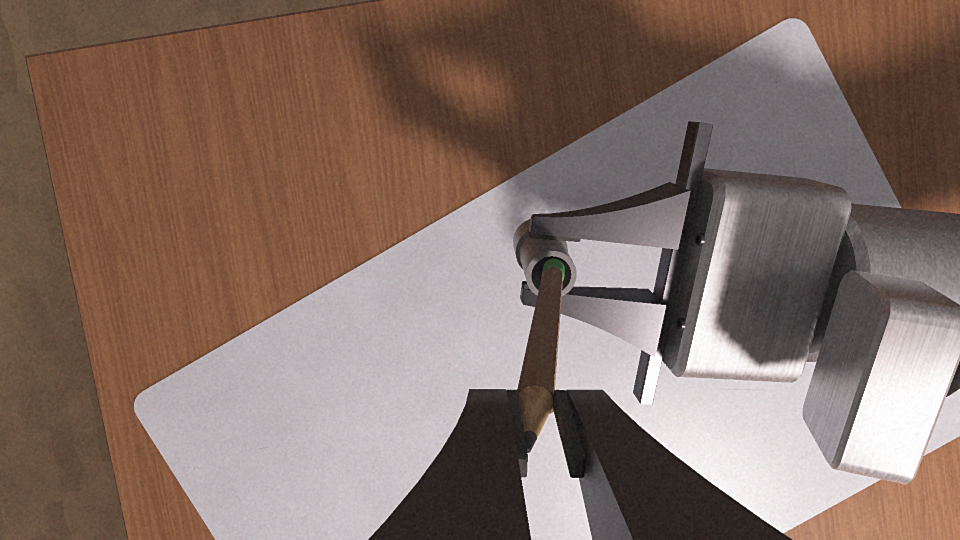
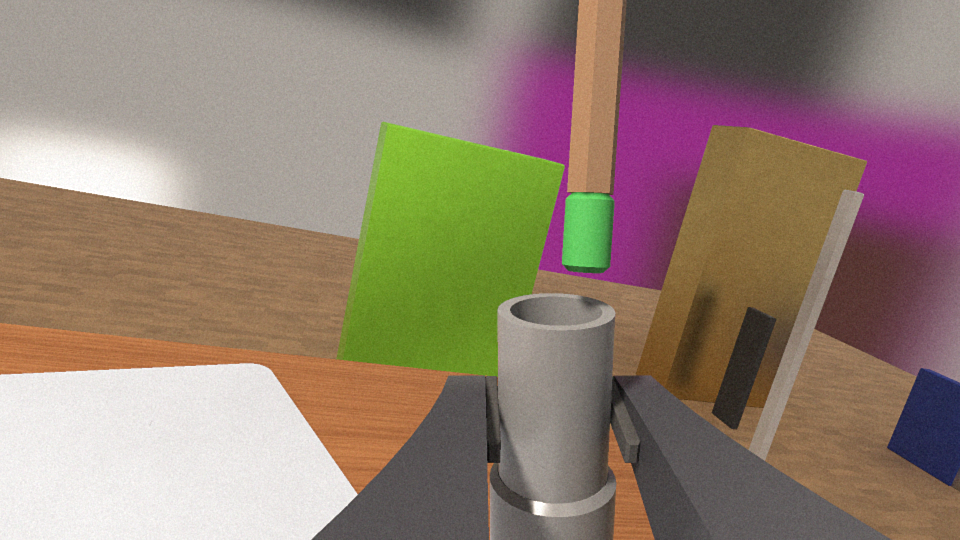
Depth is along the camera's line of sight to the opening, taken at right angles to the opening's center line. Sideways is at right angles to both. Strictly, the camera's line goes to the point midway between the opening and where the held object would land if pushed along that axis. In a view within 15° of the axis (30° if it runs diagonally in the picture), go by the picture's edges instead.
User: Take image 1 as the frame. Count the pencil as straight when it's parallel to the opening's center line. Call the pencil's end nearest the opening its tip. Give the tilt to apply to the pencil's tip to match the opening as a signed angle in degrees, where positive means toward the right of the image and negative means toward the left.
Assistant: -7°

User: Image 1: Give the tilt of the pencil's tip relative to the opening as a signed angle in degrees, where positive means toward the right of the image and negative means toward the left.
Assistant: +7°

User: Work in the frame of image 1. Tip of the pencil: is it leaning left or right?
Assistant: Right.

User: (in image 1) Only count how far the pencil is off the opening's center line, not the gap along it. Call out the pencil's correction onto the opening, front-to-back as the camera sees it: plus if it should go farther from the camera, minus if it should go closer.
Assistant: +4.2 mm

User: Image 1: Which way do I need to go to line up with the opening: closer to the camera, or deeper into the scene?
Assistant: Deeper into the scene.

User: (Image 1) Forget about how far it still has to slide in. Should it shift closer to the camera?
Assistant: No

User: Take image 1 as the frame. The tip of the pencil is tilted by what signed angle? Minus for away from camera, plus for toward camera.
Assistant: -8°

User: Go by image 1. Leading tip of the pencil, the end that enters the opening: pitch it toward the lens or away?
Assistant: Toward the lens

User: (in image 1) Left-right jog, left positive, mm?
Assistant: 1.8 mm

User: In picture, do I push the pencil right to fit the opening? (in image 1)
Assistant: No
